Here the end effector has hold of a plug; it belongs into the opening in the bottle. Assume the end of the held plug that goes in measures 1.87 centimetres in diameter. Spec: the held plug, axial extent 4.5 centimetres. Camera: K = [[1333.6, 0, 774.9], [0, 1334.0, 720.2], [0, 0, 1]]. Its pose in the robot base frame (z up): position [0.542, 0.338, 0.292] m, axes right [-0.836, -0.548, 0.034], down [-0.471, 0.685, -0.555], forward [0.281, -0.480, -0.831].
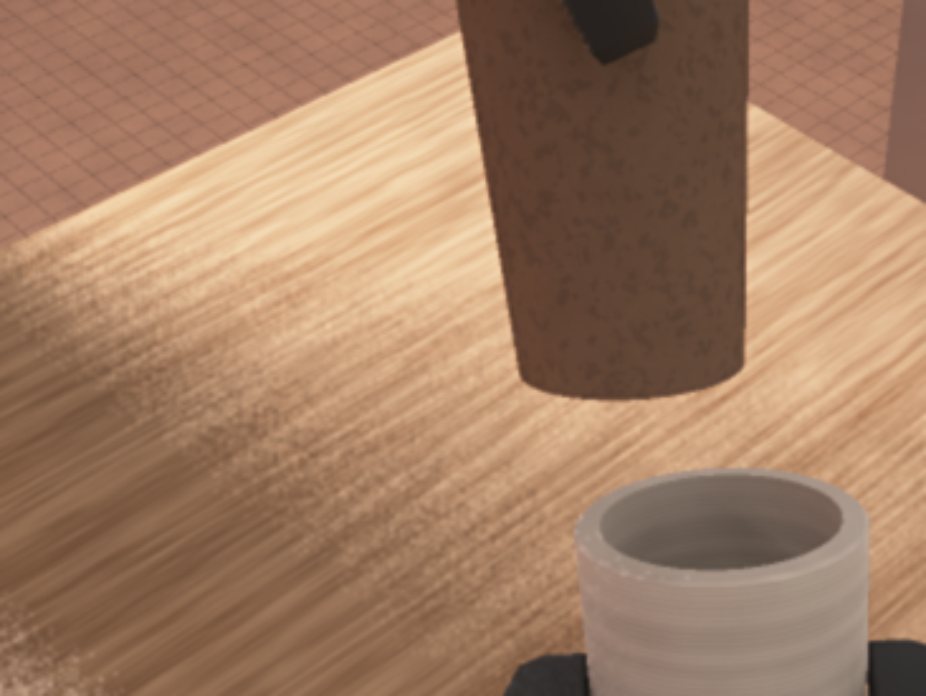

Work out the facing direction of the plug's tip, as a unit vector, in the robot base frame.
[-0.27, 0.32, -0.91]
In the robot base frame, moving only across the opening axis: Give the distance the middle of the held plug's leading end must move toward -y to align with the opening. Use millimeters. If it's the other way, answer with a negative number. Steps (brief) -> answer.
Move to the right ≈ 6.1 mm, along [-0.79, -0.62, 0.02]
Move further from the camera ≈ 0.8 mm, along [0.55, -0.72, -0.42]
y: 6.1 × -0.62 + 0.8 × -0.72 = -4.4 mm
Final answer: 4.4
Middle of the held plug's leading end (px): [632, 365]
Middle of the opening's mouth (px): [721, 518]
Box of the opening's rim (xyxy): [599, 474, 843, 570]
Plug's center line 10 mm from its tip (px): [621, 223]
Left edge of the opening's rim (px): [599, 525]
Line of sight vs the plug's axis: 74°
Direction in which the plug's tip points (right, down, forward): [0.02, 0.85, 0.52]
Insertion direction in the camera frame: [0.02, 0.85, 0.52]
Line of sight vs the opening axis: 67°
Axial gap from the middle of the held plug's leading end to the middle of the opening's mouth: 12.8 mm
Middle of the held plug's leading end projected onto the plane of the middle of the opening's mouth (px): [645, 526]
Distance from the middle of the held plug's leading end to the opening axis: 6.1 mm
